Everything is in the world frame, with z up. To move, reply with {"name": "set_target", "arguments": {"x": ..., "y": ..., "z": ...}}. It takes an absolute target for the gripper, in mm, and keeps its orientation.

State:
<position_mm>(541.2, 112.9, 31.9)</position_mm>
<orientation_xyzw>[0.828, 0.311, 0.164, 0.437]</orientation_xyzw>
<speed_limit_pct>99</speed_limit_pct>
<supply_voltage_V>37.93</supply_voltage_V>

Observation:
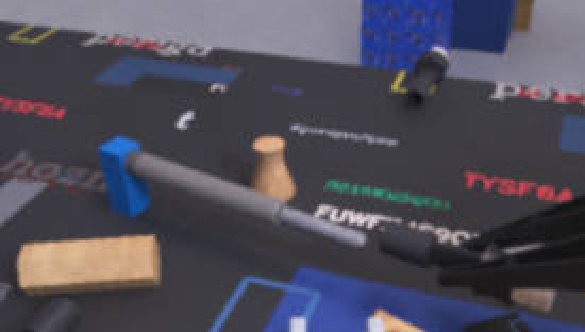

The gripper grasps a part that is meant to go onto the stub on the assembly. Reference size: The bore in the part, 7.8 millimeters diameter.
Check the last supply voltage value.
37.93 V
